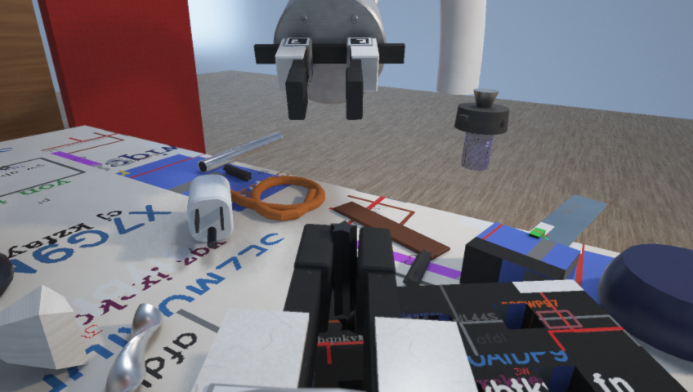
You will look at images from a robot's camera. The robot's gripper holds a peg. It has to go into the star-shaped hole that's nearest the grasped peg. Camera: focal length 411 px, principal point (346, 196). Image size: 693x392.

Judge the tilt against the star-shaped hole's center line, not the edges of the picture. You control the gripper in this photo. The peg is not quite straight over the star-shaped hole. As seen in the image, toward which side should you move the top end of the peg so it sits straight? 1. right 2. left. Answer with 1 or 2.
1
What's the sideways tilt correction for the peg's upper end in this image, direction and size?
Right, 1.8°
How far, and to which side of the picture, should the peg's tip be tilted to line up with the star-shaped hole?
1.8° to the left
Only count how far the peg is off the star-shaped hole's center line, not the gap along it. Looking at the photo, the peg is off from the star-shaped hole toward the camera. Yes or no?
Yes
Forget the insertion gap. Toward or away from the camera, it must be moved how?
Away from the camera
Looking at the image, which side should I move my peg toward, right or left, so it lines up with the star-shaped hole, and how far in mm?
Right, 2 mm
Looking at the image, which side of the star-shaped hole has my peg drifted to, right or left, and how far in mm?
Left, 2 mm
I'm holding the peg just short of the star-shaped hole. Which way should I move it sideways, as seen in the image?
Right.
